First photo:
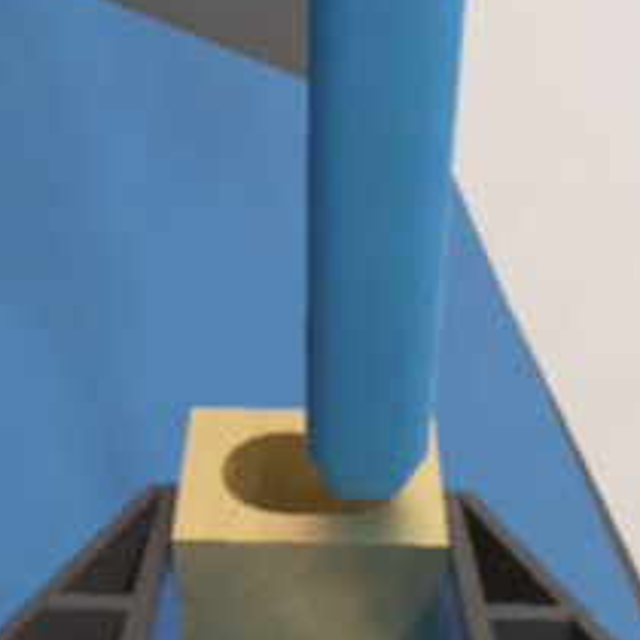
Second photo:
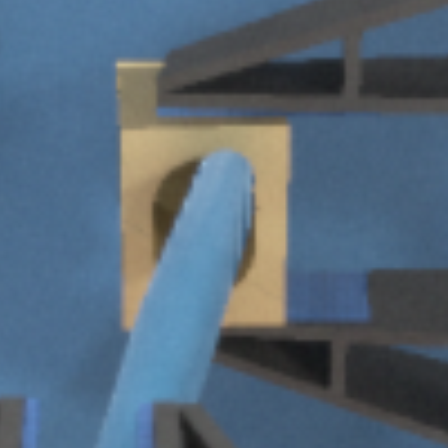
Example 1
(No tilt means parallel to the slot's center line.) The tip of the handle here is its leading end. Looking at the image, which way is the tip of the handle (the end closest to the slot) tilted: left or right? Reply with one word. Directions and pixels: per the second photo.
right
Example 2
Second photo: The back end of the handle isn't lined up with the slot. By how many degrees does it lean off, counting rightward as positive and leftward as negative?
-9.6°
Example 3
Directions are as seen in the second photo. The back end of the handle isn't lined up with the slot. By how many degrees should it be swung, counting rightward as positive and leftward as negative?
+9.6°
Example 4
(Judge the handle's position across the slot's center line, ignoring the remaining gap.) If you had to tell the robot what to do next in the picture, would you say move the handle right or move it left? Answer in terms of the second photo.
I'd say move it left.
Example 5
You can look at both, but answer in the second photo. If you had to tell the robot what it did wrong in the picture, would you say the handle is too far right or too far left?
I'd say it's too far right.
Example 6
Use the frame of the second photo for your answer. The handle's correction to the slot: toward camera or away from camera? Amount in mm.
Away from camera, 4 mm.
